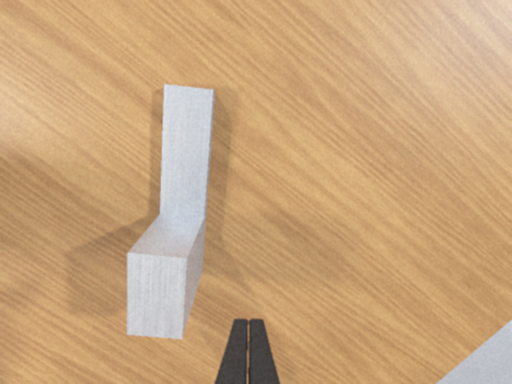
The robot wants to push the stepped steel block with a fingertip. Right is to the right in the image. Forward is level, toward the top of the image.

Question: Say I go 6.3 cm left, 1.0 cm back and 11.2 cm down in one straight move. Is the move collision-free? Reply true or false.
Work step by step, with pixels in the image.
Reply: Path of the gripper's tip: (248, 331) to (142, 217)
Height above the table: 14.2 cm to 3.1 cm
After 10.0 cm, a finger hits the stepped steel block at (138, 254).
Answer: false
